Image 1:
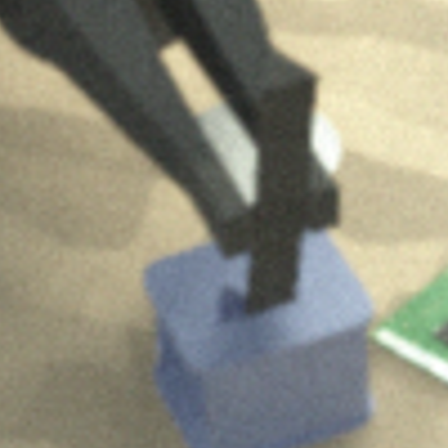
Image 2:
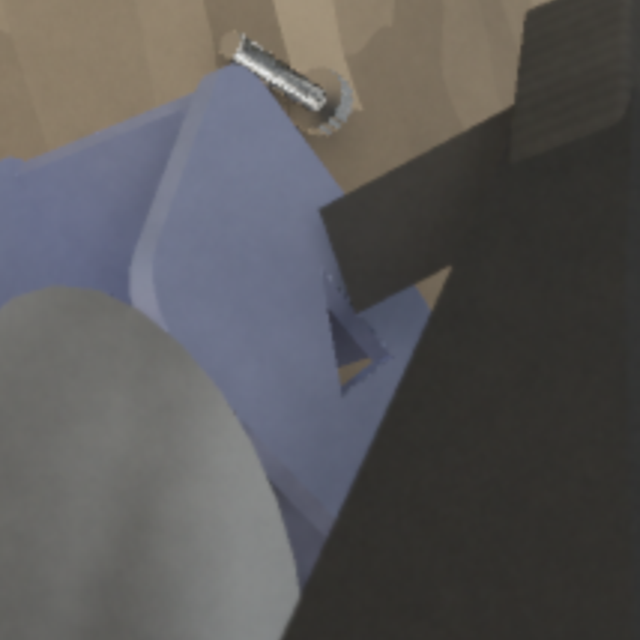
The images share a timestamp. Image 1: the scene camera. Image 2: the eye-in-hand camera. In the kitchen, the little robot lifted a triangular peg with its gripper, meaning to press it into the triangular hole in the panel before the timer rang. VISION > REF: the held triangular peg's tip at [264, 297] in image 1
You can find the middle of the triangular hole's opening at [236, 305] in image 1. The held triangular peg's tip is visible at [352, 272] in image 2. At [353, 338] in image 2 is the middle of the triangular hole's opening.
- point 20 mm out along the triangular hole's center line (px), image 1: [232, 248]
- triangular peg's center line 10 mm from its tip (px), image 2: [425, 234]
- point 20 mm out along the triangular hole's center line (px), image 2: [501, 287]
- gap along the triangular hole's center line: 3.5 mm
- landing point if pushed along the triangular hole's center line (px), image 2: [328, 280]
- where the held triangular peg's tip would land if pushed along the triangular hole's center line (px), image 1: [265, 307]

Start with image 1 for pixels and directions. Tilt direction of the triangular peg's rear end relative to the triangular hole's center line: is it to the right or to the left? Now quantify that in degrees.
right, 4°

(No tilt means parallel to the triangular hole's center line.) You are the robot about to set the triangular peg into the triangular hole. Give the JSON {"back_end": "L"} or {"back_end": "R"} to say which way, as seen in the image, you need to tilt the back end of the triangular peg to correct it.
{"back_end": "L"}

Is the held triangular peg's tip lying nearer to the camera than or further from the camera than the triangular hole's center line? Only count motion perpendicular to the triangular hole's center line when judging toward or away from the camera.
nearer

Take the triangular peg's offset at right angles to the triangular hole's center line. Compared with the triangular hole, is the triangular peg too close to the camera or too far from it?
Too close

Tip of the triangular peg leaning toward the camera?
No

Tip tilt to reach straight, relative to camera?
11° toward the camera.

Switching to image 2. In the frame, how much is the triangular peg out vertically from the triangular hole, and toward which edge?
7.4 mm, toward the top edge
